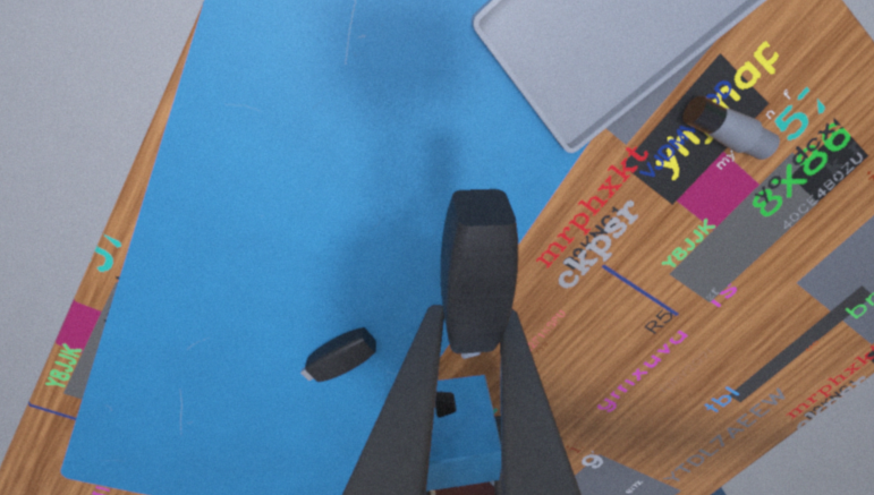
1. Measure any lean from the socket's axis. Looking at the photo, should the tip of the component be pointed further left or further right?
It should be pointed further right.
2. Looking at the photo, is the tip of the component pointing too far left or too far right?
It's pointing too far left.
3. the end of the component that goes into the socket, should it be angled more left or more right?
right
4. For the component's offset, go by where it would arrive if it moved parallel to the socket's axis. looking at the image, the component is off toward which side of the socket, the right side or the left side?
the right side
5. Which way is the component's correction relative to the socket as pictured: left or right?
Left
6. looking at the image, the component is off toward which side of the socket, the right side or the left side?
the right side
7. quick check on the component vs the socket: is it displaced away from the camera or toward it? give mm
away from the camera, 1.6 mm
